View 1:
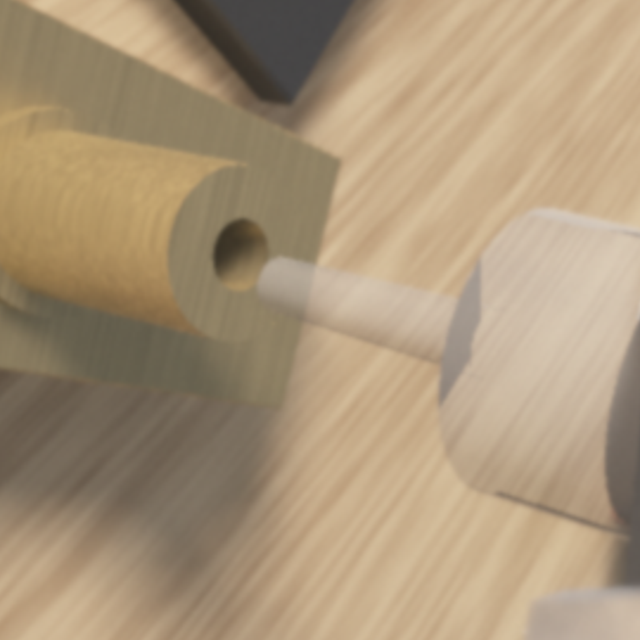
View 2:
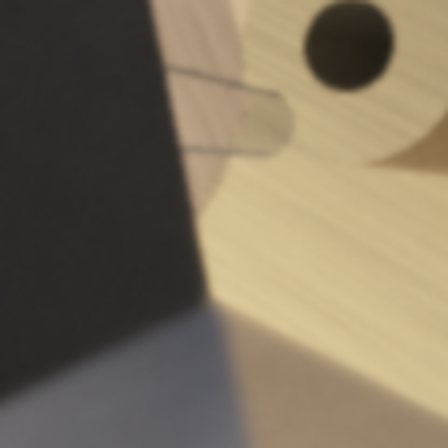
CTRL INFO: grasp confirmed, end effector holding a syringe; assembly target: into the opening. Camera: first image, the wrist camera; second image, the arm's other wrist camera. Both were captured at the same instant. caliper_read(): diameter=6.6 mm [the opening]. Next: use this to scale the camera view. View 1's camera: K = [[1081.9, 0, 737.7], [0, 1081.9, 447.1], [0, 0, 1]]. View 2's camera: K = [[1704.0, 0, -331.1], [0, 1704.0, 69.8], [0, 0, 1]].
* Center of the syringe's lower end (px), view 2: (261, 123)
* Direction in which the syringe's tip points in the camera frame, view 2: [0.72, 0.10, 0.69]
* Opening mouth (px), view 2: (348, 45)
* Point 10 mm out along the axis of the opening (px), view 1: (330, 274)
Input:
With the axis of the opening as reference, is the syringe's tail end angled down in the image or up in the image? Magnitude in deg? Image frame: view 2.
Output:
1° up
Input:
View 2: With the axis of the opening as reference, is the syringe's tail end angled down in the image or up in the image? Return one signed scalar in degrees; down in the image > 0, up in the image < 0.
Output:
-1
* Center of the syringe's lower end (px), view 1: (277, 284)
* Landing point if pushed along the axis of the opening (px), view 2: (337, 134)
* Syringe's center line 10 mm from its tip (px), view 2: (181, 110)
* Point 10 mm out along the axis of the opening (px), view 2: (271, 29)
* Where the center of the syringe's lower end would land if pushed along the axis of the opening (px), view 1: (186, 263)
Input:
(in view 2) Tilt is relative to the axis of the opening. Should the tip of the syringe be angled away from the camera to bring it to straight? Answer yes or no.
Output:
no
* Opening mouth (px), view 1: (241, 254)
